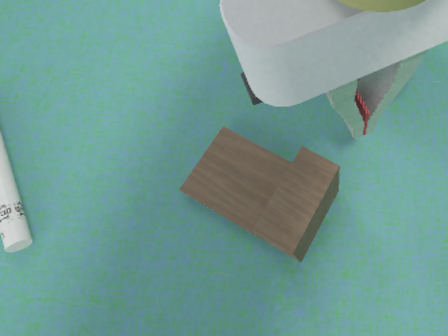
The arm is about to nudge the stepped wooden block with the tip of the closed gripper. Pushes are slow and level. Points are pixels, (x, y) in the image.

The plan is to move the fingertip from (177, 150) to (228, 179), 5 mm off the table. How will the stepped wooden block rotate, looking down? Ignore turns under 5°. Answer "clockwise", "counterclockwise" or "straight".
straight
